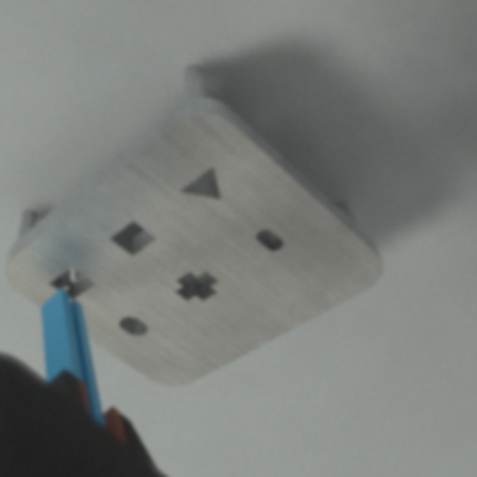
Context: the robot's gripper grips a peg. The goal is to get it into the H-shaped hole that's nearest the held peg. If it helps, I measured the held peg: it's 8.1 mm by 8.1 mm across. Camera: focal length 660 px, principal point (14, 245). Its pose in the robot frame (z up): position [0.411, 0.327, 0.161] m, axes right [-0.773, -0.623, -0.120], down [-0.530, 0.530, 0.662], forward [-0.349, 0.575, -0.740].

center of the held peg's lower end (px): (61, 304)
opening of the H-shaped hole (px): (71, 283)
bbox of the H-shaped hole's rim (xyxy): [49, 269, 94, 298]
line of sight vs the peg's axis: 29.2 degrees
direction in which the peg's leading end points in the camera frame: [0.00, -0.40, 0.91]
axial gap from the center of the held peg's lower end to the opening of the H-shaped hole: 0.0062 m
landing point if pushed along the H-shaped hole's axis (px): (62, 289)
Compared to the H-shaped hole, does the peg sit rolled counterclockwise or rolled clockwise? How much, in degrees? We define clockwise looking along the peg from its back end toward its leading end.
3.0 degrees clockwise
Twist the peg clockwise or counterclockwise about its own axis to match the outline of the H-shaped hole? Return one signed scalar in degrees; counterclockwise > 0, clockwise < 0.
+3.0
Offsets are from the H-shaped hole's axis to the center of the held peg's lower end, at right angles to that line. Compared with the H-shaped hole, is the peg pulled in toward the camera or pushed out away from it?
Pushed out
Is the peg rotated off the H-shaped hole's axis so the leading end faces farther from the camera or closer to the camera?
farther
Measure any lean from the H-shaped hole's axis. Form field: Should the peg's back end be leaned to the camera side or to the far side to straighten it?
The back end should be leaned 18.1° to the far side.
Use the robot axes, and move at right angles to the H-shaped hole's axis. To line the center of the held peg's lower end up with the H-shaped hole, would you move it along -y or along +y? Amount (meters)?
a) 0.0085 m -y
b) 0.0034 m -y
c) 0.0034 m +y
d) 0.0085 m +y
b
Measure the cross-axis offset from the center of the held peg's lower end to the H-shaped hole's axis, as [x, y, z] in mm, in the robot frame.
[-0.4, -3.4, 0.0]
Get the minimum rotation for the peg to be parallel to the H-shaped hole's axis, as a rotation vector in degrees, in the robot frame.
[-18, -6, 0]
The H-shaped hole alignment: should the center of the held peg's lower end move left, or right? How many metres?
0.0025 m right
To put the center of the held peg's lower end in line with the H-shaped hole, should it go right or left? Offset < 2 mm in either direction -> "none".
right
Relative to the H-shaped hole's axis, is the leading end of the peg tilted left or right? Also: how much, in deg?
6.4 degrees left
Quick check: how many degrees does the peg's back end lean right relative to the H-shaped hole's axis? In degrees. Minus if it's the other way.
+6.4
